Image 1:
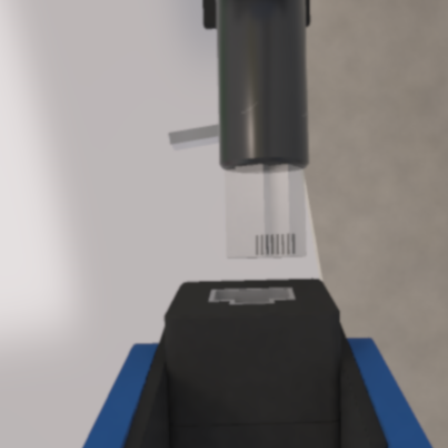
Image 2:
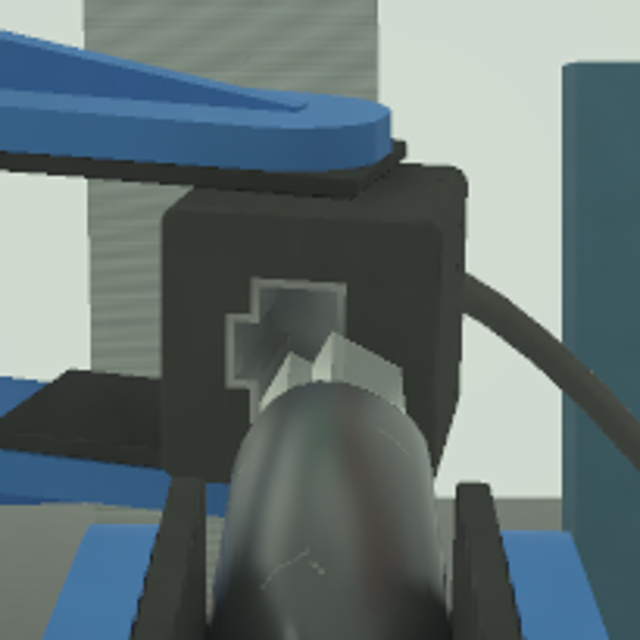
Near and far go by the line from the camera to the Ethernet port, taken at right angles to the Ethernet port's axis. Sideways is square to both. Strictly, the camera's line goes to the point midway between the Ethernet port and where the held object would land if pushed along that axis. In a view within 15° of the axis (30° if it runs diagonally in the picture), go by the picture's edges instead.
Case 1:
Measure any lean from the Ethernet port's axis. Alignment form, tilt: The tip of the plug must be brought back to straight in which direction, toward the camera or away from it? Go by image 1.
The tip must be brought back 9° away from the camera.
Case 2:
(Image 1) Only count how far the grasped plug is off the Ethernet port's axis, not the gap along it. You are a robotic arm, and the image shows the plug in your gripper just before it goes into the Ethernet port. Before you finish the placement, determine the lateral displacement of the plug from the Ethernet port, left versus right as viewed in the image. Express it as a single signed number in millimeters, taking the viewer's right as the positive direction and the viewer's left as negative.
+3 mm
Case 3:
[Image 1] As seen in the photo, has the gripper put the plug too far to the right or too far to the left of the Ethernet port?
It has put it too far to the right.
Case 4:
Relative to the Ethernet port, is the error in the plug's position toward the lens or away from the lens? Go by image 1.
Away from the lens
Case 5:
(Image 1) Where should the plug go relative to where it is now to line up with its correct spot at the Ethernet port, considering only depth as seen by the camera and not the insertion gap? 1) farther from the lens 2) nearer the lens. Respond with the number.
2
